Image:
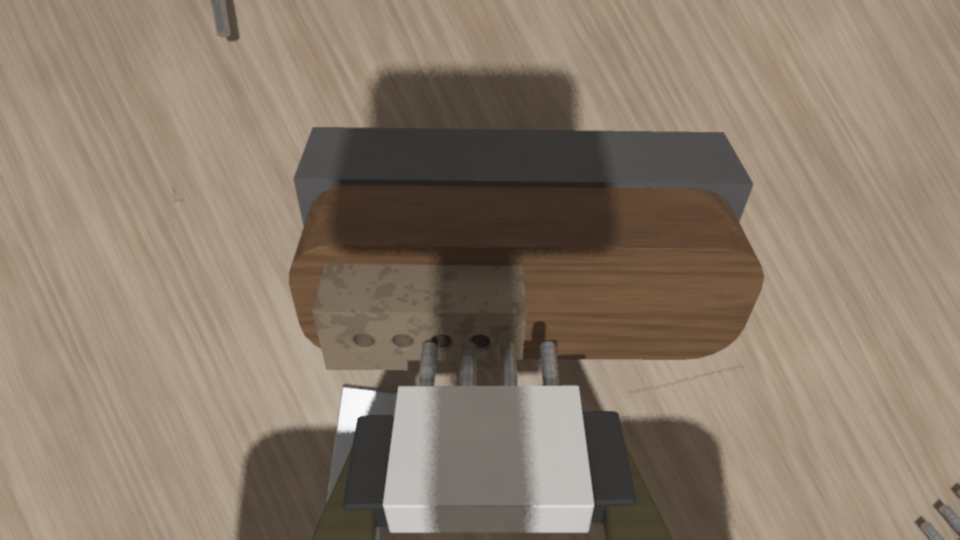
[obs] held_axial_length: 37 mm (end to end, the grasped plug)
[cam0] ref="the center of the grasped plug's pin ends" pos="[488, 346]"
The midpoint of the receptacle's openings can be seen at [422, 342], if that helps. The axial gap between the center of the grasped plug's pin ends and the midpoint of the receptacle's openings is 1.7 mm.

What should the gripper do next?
Roll the grasped plug 2° clockwise, as seen from its rear end. Shift the grasped plug 13.6 mm to the left and 1.2 mm away from the viewer. Then guide it straight in.
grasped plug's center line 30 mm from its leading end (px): [488, 482]
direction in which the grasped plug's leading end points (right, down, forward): [0.01, -0.67, 0.74]
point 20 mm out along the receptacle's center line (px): [415, 425]
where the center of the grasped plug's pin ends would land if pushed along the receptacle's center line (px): [488, 340]
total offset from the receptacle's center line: 13.7 mm
